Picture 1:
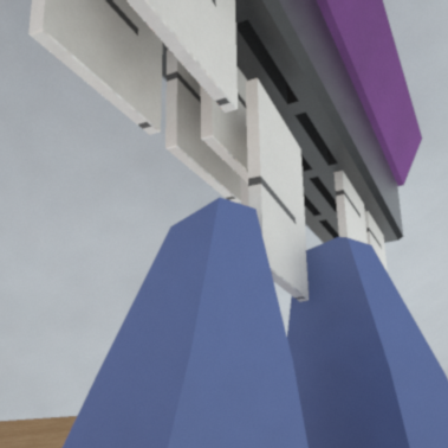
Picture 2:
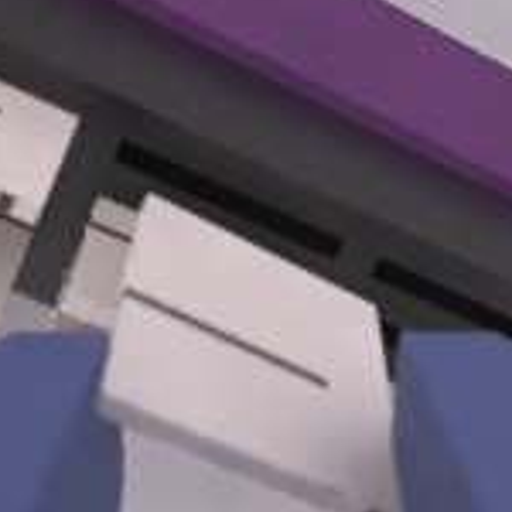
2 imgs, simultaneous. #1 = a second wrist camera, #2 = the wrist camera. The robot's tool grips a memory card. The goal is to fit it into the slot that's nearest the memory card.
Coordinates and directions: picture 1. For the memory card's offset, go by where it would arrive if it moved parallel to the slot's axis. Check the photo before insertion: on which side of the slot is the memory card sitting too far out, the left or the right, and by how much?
The right, 1 mm
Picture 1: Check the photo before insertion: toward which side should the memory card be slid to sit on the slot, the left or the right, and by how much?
The left, 1 mm
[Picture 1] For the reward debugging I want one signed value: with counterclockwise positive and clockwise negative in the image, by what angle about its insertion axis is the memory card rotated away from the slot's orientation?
-3°
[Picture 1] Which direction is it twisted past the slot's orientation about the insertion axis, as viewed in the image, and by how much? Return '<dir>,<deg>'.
clockwise,3
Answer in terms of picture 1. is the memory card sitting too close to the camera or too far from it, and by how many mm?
too far from the camera, 4 mm
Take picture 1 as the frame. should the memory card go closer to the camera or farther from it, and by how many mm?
closer to the camera, 4 mm
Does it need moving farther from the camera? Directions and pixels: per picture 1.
No.
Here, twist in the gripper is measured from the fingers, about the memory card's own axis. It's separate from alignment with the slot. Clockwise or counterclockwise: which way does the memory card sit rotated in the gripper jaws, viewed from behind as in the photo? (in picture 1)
Clockwise
